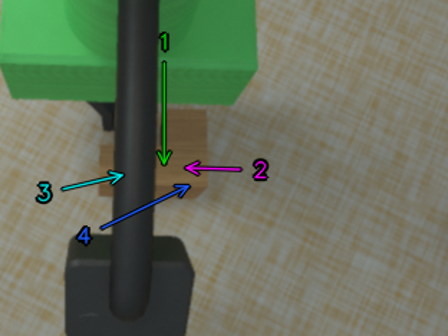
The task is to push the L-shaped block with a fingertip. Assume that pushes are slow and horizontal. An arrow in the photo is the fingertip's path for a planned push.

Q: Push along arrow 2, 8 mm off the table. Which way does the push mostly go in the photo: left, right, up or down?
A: left

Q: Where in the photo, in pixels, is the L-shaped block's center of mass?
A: [159, 163]

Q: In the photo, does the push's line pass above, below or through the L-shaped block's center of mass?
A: Through it

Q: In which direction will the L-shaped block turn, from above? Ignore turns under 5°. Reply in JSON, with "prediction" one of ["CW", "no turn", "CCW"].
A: {"prediction": "no turn"}
